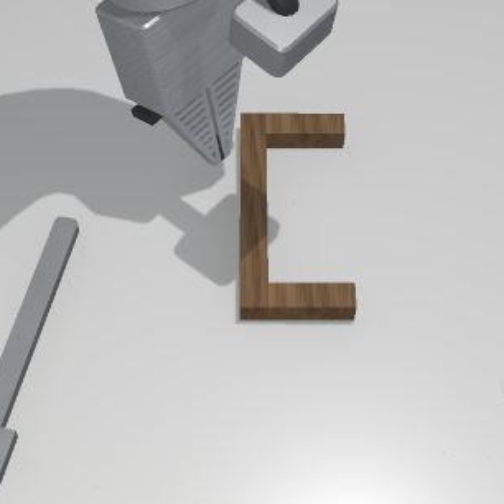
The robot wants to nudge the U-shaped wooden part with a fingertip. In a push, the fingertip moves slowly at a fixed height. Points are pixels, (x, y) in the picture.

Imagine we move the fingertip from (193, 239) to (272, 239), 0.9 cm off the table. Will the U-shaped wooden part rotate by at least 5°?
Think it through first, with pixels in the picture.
In the picture, it goes mostly right.
The center of mass is at (275, 211).
The push's line passes below the center of mass.
Pushing right, below the center of mass, turns it counterclockwise.
Answer: Yes.
